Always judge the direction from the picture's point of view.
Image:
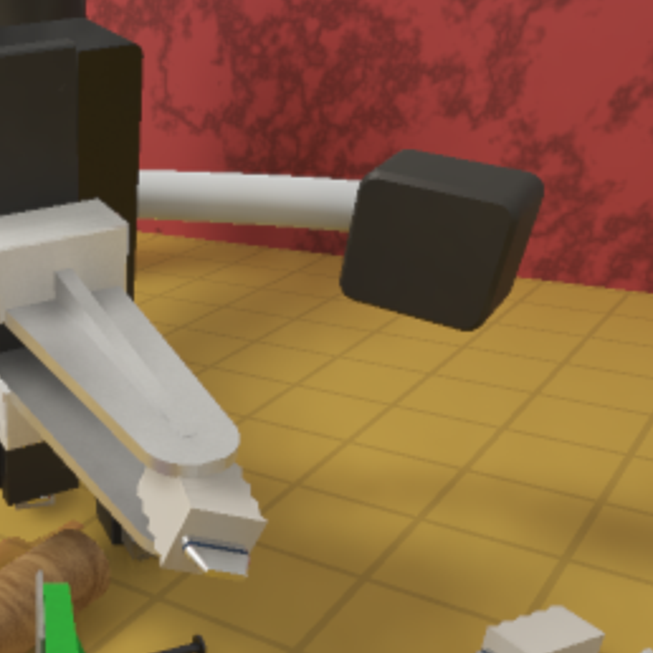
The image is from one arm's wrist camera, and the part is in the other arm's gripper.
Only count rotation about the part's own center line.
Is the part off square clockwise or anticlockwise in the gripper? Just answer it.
Clockwise
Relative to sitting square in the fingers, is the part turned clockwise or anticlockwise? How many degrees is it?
19.1° clockwise
